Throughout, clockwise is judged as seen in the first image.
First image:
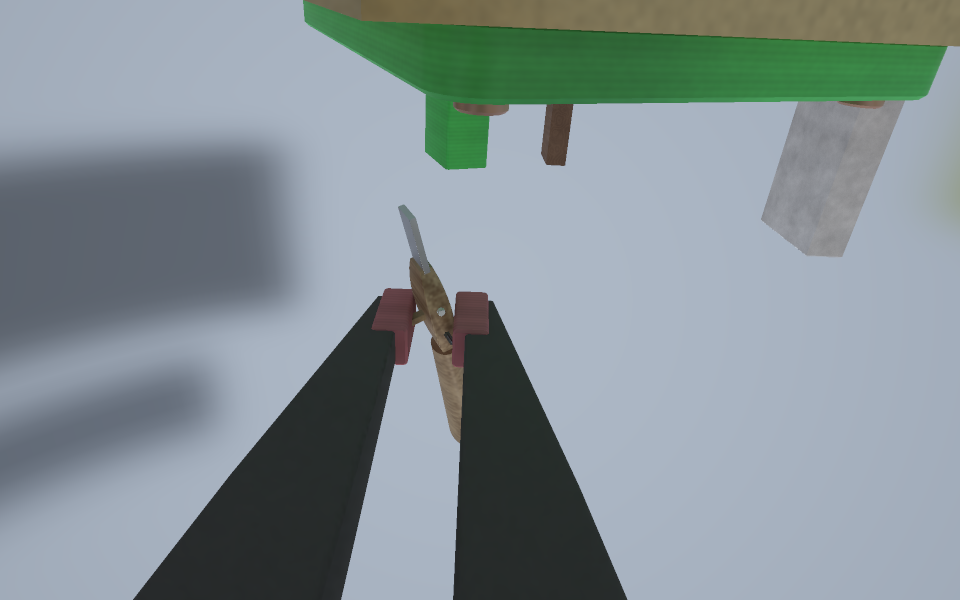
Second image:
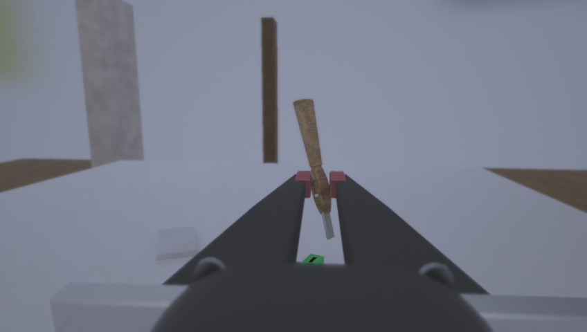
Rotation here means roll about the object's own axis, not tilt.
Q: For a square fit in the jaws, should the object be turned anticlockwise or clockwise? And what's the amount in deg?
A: 27.8 degrees clockwise
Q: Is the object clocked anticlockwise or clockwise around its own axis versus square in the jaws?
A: Anticlockwise
